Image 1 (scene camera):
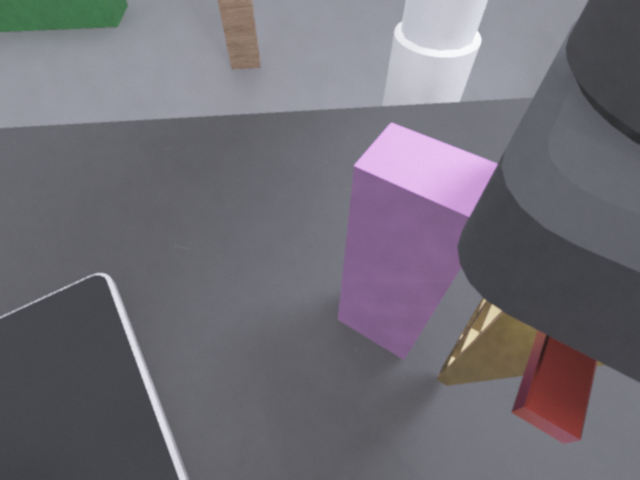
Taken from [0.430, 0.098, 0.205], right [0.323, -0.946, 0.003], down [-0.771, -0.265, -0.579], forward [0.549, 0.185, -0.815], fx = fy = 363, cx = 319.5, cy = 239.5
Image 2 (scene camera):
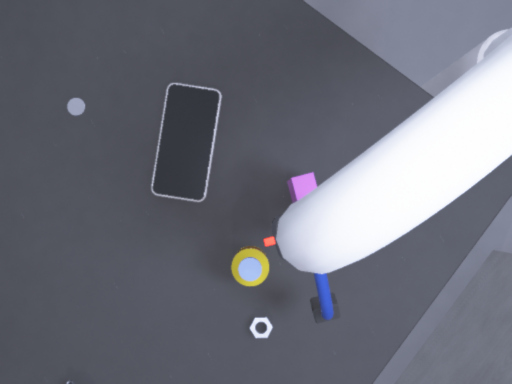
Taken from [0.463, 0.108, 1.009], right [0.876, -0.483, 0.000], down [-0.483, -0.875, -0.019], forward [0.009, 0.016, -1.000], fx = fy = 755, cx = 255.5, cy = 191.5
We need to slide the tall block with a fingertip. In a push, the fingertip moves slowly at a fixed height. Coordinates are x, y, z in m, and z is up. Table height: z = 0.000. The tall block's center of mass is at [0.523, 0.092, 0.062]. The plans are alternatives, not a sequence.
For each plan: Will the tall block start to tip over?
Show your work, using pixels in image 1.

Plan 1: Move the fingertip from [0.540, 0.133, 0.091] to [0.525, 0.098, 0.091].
Center of mass: [399, 267]
Path: [325, 176] to [396, 221]
The push is 0.091 m up, and the edge of the base is 0.022 m past the center of mass.
Tipping takes table friction over about 0.2, and most tables have more.
Answer: Yes

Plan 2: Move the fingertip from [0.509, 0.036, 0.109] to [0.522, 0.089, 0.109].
Center of mass: [399, 267]
Path: [598, 276] to [430, 201]
The push is 0.109 m up, and the edge of the base is 0.022 m past the center of mass.
Tipping takes table friction over about 0.2, and most tables have more.
Answer: Yes
